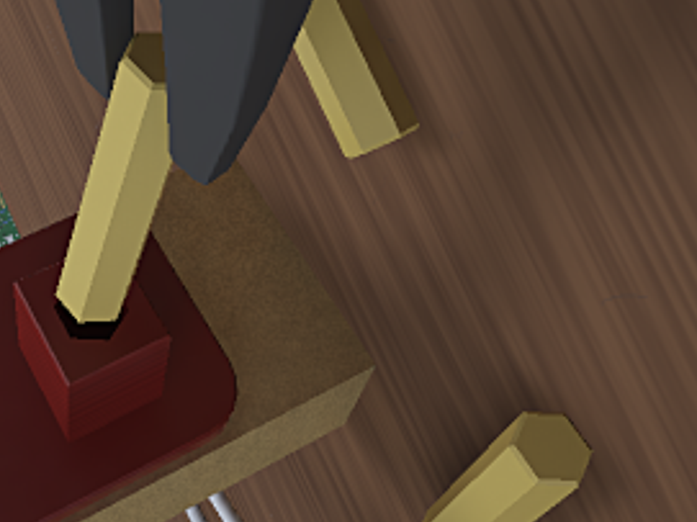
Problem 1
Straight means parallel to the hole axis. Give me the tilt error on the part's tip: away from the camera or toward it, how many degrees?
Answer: Toward the camera, 8.7°

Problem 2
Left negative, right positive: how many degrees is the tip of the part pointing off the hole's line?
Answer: -9.1°

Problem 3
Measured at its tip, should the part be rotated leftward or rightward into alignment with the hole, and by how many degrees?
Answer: Rightward, 9.1°

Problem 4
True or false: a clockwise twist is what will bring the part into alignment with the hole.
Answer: True

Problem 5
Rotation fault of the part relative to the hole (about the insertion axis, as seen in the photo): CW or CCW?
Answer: CCW

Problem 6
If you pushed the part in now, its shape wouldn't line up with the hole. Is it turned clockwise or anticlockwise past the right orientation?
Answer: It's turned anticlockwise past it.
